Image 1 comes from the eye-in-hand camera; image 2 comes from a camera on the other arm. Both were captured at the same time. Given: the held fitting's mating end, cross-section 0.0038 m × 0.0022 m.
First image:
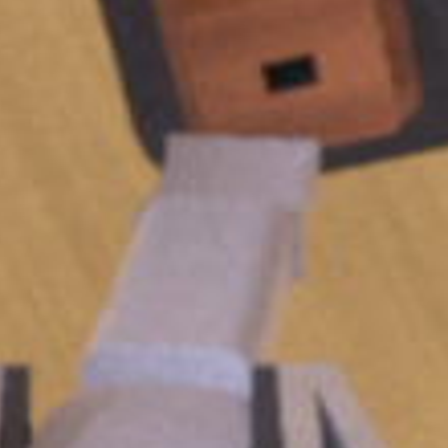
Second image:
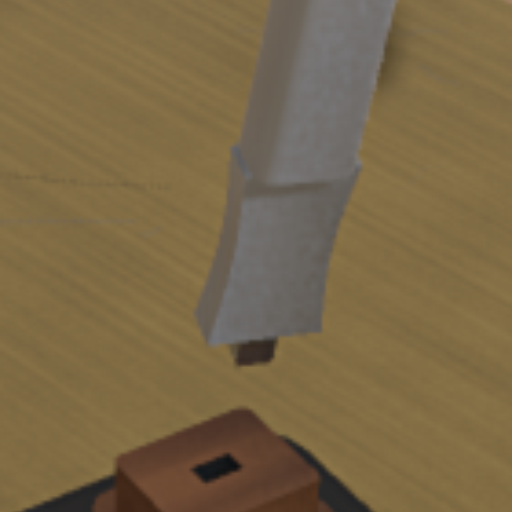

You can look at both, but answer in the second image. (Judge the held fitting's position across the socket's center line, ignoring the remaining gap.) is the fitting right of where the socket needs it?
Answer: yes

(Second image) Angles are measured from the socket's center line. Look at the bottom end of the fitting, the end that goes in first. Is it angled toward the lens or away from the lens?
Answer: away

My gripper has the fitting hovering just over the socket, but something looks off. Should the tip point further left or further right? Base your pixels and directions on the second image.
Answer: Further right.

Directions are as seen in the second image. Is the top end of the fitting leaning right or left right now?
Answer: Right

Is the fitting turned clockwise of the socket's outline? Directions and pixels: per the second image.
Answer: Yes.

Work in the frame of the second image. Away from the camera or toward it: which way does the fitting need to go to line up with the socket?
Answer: toward
